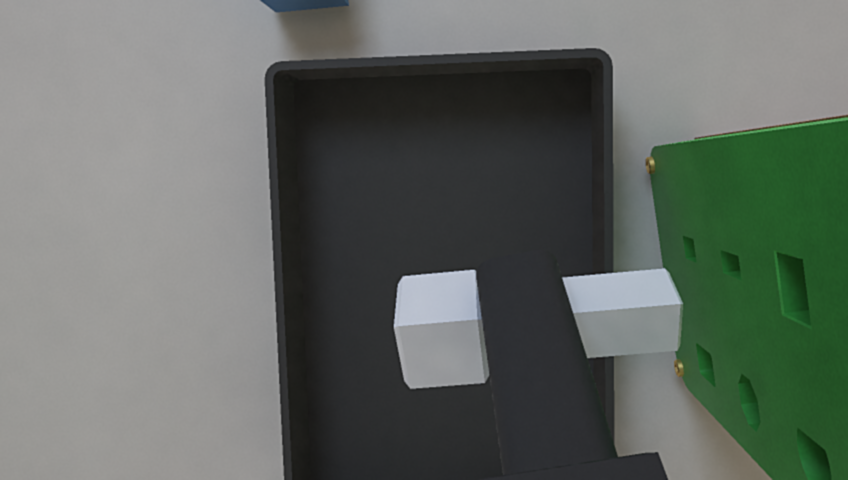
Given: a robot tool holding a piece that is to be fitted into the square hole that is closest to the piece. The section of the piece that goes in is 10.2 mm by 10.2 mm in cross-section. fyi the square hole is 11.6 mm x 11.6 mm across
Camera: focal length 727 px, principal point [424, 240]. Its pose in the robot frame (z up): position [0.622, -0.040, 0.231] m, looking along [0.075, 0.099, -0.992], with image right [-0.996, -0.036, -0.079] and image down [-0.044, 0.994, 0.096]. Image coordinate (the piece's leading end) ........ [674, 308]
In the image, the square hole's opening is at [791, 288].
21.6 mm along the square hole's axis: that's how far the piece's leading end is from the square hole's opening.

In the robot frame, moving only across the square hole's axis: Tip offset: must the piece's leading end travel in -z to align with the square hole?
Yes
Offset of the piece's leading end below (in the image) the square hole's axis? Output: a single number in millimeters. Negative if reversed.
0.6
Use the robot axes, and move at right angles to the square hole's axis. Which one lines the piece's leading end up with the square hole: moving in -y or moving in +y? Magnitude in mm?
+y, 0.4 mm
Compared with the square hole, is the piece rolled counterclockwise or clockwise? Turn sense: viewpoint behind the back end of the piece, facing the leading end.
Clockwise
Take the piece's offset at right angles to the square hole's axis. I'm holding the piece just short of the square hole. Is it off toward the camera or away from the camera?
It's off toward the camera.
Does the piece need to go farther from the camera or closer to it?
Farther from the camera, by 4.4 mm.
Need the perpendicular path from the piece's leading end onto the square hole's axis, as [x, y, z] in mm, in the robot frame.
[-0.1, 0.4, -4.5]
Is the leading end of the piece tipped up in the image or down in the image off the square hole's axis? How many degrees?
Down, 4 degrees
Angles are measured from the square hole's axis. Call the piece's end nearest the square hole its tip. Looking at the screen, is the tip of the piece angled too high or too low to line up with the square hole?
Too low
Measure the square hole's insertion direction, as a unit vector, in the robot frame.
[-0.98, -0.20, 0.00]
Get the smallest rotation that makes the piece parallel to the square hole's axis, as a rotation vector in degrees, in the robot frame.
[0, 0, 4]
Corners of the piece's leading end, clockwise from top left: [669, 273], [683, 304], [680, 345], [666, 312]
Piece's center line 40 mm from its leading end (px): [446, 328]
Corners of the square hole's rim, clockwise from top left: [774, 252], [802, 260], [810, 327], [782, 313]
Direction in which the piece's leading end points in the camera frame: [0.99, -0.10, -0.09]
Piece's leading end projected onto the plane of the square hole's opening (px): [802, 290]
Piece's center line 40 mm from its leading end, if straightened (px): [448, 342]
